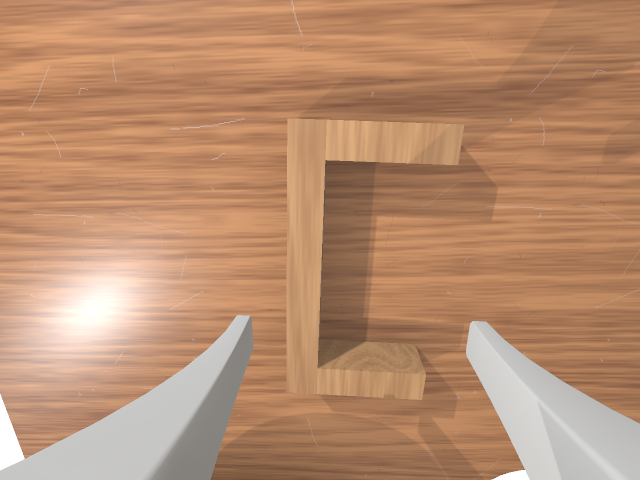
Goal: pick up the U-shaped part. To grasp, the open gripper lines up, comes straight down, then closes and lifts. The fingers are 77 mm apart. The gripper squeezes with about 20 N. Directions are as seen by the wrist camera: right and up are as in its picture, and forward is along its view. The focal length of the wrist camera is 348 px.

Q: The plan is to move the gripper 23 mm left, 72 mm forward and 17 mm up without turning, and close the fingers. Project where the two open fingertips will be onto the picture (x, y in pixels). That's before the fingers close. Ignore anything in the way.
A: (236, 267) and (372, 270)

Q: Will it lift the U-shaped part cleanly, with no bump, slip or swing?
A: Yes
